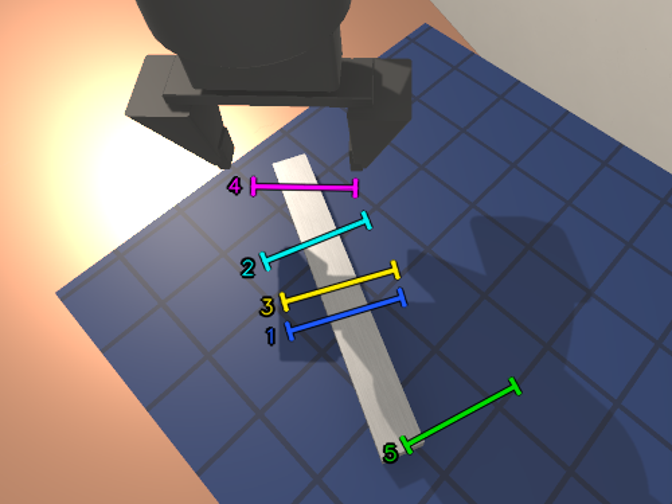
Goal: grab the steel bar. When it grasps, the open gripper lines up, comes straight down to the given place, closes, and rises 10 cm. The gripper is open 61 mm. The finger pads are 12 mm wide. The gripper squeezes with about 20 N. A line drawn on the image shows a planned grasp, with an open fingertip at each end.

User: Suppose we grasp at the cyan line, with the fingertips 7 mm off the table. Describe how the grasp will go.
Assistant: It's held firmly, and lifts cleanly.
